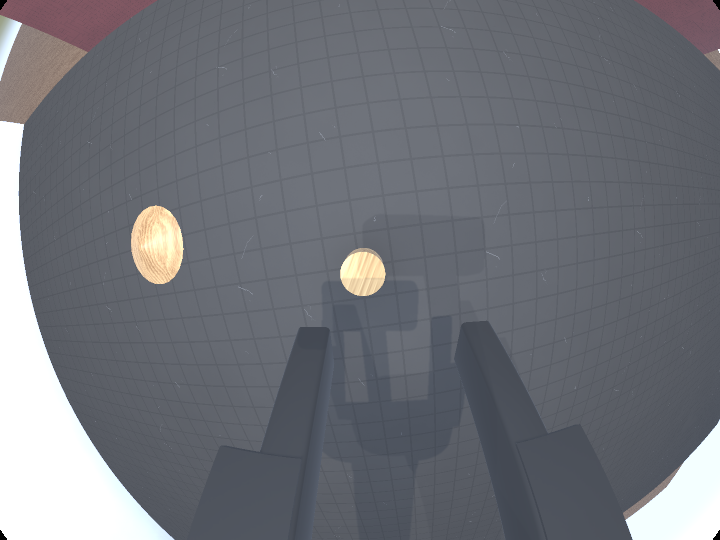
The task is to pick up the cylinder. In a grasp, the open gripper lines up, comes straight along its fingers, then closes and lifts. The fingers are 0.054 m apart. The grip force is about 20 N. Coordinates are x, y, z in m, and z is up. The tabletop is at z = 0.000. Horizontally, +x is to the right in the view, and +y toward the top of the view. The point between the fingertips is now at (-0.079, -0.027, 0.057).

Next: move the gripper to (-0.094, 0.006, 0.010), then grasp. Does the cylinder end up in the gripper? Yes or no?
Yes
